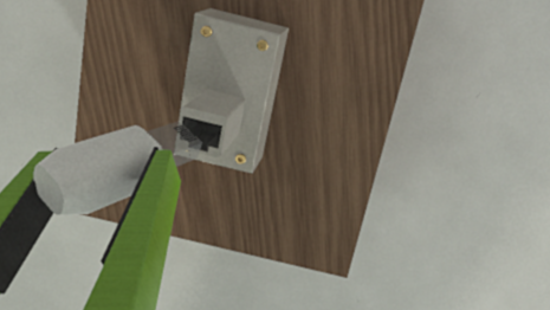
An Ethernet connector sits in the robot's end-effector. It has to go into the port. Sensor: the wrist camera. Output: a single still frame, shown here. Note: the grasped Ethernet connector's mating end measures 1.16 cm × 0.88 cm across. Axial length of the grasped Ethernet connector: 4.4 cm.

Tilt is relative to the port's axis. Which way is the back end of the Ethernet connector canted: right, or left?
It's canted left.
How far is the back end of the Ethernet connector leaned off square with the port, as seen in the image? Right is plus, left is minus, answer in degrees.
-30°
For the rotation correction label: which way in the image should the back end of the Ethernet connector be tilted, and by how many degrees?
Right, 30°
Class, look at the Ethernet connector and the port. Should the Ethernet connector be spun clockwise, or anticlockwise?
anticlockwise
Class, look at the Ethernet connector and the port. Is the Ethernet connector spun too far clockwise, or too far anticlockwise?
clockwise
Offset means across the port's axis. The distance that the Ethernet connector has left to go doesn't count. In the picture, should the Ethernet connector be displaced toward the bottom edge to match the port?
Yes
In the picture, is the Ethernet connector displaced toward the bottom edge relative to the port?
No
